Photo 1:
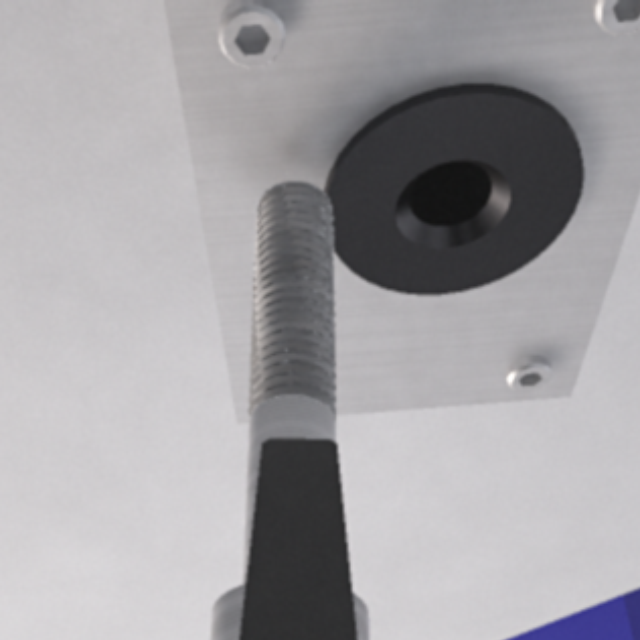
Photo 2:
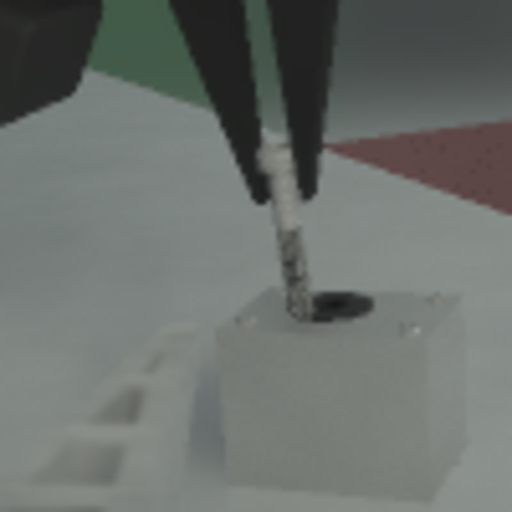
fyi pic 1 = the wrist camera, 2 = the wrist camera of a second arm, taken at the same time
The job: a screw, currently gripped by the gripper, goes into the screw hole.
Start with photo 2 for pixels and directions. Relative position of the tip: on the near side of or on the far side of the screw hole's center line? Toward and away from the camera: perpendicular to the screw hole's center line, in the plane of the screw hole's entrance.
Near side
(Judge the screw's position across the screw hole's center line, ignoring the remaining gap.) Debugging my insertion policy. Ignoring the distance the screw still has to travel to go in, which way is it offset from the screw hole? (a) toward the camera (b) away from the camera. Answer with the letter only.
a
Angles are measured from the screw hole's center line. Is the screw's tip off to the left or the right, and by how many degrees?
The right, 5°
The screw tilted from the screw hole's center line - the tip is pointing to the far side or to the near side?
Far side
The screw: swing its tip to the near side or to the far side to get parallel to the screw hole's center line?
Near side
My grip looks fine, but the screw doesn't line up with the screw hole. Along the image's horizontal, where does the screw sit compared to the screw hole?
To the left of it.
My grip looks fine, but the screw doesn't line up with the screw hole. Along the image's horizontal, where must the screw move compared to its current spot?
To the right of it.
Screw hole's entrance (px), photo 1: (452, 206)
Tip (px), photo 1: (294, 210)
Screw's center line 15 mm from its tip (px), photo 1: (292, 357)
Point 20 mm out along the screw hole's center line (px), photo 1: (490, 411)
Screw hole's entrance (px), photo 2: (330, 304)
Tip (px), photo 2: (301, 312)
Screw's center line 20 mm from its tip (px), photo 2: (289, 230)
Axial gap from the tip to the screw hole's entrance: 1.8 mm
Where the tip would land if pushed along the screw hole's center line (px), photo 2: (302, 319)
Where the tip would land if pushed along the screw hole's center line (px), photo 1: (293, 193)
